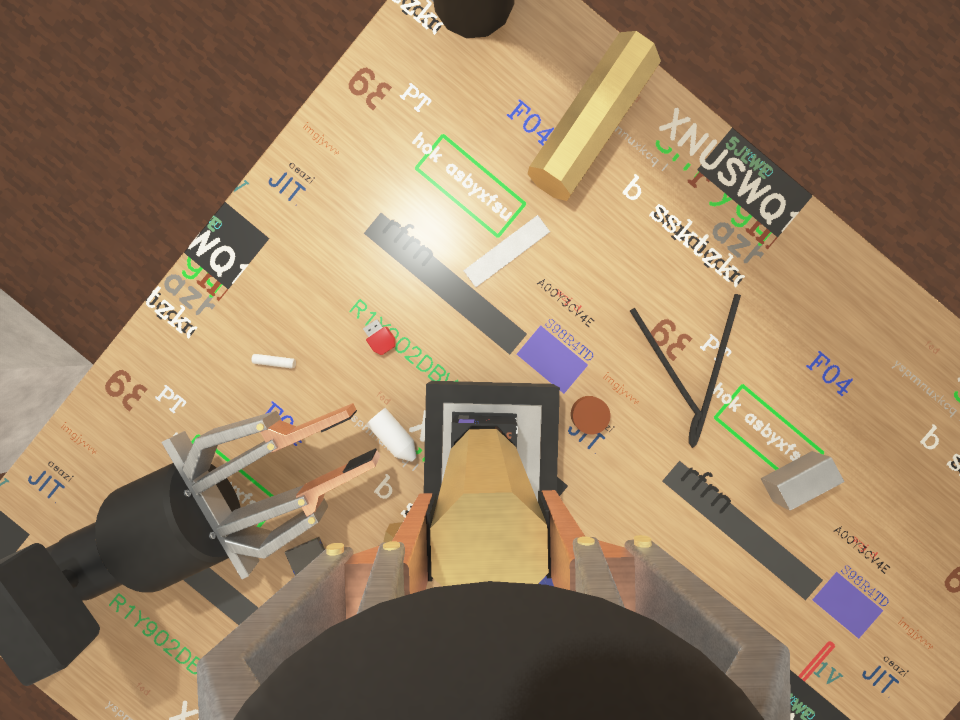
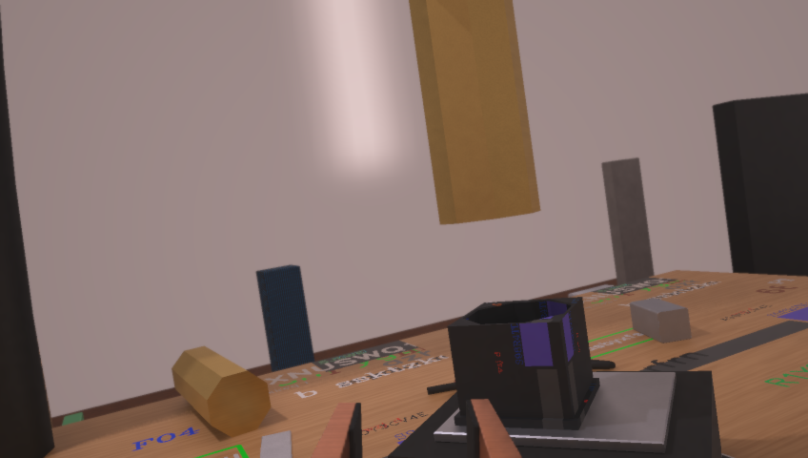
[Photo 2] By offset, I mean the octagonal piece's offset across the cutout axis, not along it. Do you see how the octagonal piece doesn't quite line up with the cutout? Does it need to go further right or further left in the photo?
It needs to go further right.
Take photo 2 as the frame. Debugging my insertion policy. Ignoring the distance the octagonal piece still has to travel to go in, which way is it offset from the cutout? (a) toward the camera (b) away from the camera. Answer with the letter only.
b
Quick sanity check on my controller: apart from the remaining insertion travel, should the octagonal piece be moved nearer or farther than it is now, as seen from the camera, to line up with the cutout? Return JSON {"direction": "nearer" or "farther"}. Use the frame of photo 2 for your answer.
{"direction": "nearer"}
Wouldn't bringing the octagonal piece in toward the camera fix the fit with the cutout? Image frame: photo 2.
Yes
